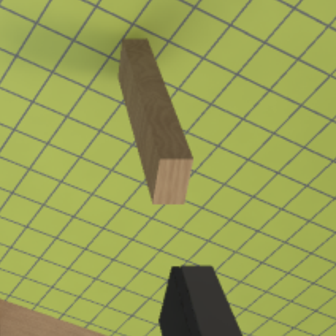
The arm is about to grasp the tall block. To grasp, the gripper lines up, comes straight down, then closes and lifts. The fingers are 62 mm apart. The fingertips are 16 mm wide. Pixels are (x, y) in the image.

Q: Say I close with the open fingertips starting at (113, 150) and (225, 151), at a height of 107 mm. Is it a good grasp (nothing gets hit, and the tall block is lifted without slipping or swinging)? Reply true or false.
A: true
